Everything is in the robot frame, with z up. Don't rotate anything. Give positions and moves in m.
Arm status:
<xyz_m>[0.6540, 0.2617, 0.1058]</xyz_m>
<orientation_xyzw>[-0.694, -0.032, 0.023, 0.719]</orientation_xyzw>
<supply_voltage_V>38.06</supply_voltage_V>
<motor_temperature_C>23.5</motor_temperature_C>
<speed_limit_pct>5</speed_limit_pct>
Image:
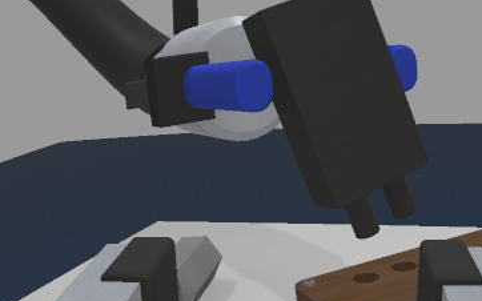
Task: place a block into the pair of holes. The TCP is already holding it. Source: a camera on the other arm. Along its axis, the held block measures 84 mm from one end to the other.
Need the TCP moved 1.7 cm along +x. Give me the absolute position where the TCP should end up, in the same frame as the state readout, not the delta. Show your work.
Now at [0.6540, 0.2617, 0.1058]
Move by [0.0170, 0.0000, 0.0000]
x: 0.6540 + 0.0170 = 0.6710
y: 0.2617 + 0.0000 = 0.2617
z: 0.1058 + 0.0000 = 0.1058
Final answer: [0.6710, 0.2617, 0.1058]
